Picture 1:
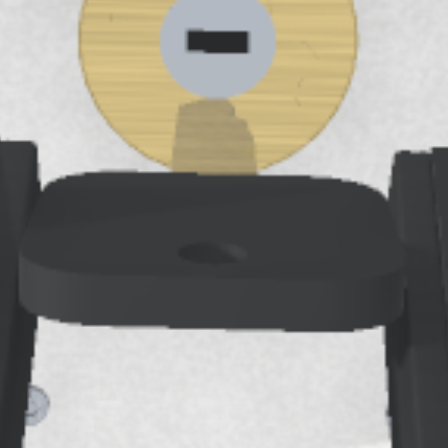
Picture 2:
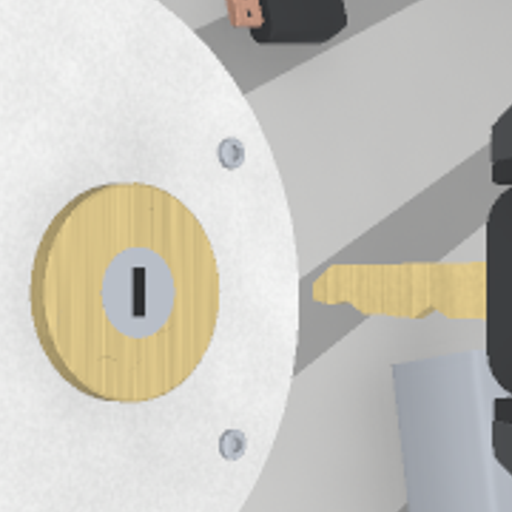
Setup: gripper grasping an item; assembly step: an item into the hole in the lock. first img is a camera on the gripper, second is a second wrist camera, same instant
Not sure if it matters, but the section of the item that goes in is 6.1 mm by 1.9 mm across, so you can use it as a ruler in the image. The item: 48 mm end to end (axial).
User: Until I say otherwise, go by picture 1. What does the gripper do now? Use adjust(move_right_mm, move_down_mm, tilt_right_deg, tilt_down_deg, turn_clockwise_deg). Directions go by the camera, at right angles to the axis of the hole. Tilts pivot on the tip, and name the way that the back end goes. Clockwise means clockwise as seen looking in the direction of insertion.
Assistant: adjust(0.0, 0.1, 0, 0, 0)
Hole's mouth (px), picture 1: (217, 41)
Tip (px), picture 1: (216, 110)
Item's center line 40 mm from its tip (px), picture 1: (212, 256)
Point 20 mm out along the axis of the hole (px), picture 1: (216, 80)
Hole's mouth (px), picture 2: (138, 292)
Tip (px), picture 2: (318, 291)
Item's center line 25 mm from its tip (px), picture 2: (485, 290)
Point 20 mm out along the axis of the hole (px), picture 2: (241, 292)
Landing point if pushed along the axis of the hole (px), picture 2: (139, 292)
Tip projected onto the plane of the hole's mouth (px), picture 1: (217, 40)
